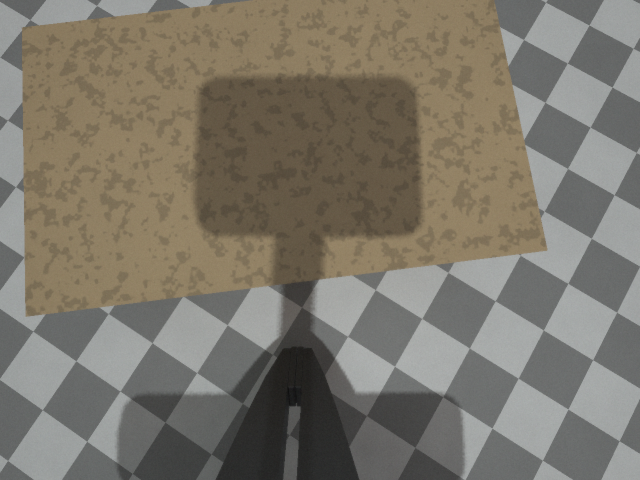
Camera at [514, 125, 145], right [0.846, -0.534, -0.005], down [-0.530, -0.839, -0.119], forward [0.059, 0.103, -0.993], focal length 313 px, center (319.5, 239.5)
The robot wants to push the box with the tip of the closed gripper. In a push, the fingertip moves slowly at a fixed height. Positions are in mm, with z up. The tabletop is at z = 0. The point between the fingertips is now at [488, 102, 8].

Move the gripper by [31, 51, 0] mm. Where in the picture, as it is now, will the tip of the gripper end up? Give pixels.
[296, 217]

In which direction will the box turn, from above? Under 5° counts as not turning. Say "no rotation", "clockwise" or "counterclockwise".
no rotation
